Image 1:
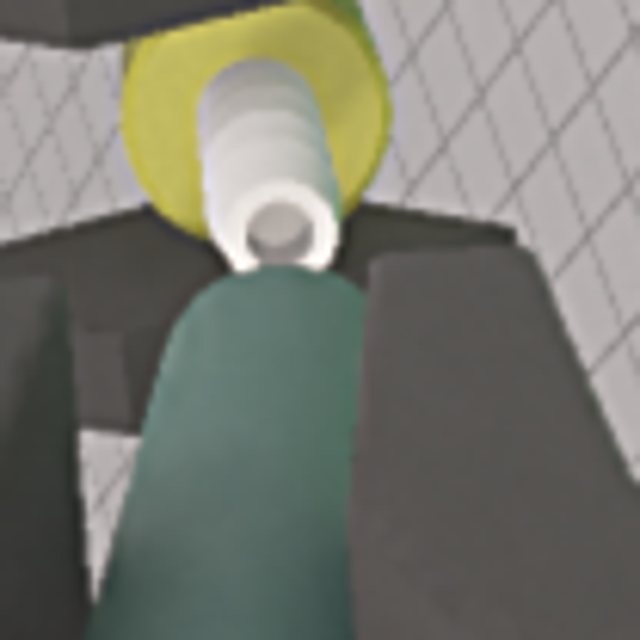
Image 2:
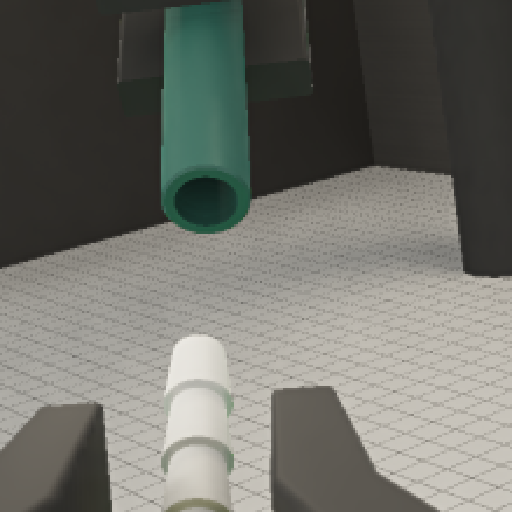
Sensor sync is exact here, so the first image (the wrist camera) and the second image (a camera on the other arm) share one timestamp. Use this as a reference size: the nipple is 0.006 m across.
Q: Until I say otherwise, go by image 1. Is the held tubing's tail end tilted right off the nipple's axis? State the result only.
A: no
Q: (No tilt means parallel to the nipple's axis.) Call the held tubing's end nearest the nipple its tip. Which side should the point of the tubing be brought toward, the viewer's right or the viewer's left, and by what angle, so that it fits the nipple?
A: The viewer's left, 5°
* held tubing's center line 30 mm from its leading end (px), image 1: (243, 620)
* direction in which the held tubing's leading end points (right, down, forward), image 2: [0.11, 0.68, -0.72]
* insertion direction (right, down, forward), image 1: [-0.18, -0.16, 0.97]
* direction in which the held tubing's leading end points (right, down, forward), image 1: [-0.11, -0.16, 0.98]
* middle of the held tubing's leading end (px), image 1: (283, 378)
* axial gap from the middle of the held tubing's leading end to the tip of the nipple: 22.8 mm
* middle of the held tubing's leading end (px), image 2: (206, 201)
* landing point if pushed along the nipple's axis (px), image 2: (205, 347)
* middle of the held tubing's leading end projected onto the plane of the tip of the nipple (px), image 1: (262, 252)
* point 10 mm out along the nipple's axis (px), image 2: (199, 286)
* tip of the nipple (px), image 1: (280, 234)
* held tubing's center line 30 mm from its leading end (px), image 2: (204, 35)
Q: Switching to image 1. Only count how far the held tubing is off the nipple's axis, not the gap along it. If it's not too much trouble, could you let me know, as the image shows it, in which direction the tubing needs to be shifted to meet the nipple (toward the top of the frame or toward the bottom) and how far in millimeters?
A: Toward the top of the frame, 0.7 mm
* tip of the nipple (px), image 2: (199, 355)
